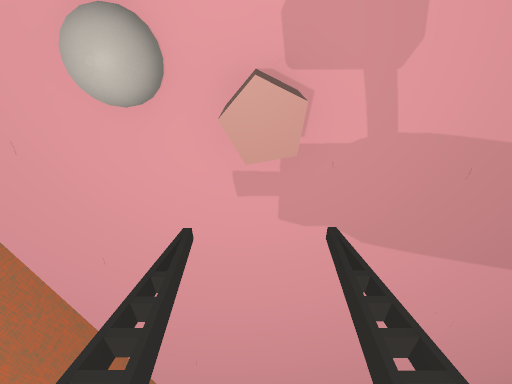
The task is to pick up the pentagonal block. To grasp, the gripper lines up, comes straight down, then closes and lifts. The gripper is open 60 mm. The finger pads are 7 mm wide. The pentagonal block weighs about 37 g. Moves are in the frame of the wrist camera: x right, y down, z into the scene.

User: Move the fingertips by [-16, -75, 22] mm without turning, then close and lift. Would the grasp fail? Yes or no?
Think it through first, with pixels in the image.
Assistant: Open fingertips: [173, 88] and [284, 86]
Their height above the table: 8 mm
Way in: a finger hits the pentagonal block at [289, 91].
Answer: Yes
